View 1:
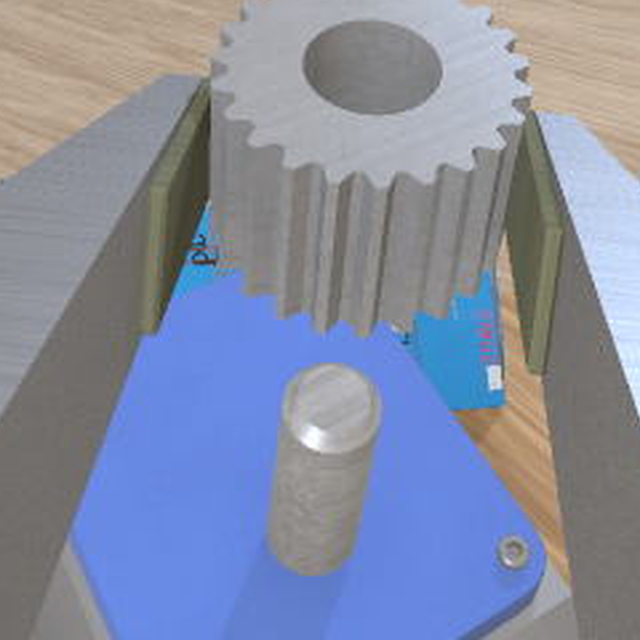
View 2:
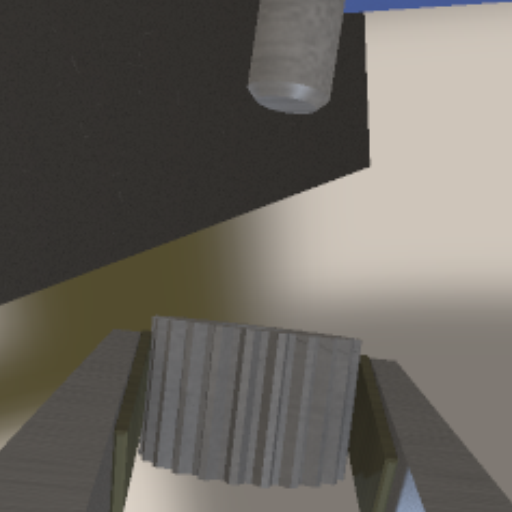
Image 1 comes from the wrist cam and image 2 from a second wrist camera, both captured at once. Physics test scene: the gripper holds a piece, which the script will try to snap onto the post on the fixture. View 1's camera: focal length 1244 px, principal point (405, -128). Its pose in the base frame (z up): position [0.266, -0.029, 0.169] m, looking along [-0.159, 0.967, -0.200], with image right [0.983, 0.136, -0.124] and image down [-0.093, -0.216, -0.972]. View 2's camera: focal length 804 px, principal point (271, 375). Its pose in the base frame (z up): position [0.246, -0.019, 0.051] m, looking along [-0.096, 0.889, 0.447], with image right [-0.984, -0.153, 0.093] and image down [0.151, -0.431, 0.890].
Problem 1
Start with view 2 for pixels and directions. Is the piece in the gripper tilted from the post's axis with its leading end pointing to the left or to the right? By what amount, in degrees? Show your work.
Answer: Leading end at (258, 327)
20 mm back along its center line: (244, 447)
If it were straight, that would be at (239, 446)
The difference has a component of 4.3 px to the right
At about 6.04 px/mm, that's 4.3 / 6.04 = 0.7 mm
Its rear end leans asin(0.7 / 20) = 2° that way, so its leading end points to the left
Answer: Left, 2°
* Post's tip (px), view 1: (333, 398)
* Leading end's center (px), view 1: (357, 211)
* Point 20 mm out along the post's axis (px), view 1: (349, 300)
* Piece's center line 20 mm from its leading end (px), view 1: (370, 83)
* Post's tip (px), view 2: (286, 105)
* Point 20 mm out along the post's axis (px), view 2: (267, 229)
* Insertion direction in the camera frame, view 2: [0.15, -0.98, -0.08]
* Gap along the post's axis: 35.9 mm
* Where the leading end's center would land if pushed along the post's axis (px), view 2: (291, 106)
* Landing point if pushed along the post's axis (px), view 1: (327, 397)
